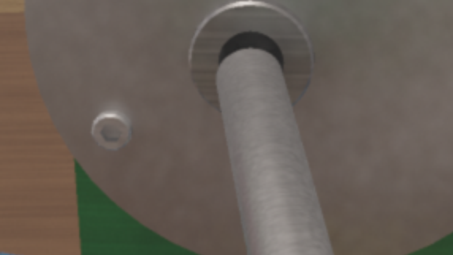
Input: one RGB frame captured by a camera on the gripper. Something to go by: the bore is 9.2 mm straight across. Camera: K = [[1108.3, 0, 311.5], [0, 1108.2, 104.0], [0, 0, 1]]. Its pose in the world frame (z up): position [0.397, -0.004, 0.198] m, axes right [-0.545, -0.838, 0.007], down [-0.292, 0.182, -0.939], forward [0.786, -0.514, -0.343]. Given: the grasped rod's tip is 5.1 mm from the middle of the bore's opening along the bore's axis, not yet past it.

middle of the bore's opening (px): (251, 62)
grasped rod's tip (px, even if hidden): (248, 74)
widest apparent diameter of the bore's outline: 66 px
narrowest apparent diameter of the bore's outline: 62 px
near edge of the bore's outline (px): (257, 31)
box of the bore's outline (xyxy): [218, 31, 283, 93]
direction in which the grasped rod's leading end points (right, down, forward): [-0.17, -0.53, 0.83]
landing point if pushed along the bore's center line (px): (250, 62)
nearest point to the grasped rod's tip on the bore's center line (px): (248, 74)
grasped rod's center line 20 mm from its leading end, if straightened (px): (237, 127)
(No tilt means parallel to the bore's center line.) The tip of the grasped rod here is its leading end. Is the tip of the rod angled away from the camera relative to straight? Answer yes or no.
no
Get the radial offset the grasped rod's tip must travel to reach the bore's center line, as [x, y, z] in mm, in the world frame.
[0.0, 0.0, 0.0]
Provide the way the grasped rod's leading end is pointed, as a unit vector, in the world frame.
[0.90, -0.38, 0.21]
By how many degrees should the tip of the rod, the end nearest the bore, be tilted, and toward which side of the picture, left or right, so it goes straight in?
12° to the right
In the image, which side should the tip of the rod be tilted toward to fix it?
Right
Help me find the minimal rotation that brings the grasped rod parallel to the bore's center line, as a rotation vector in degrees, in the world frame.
[7, 10, -10]
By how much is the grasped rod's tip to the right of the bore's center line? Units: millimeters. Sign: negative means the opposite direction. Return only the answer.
0
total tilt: 16°
